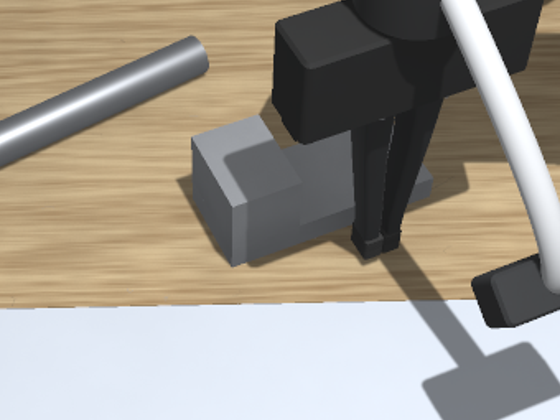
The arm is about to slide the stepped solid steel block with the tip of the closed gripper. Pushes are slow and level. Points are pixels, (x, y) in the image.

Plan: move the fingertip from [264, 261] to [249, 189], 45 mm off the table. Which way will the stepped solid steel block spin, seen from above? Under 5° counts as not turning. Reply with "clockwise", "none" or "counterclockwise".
clockwise
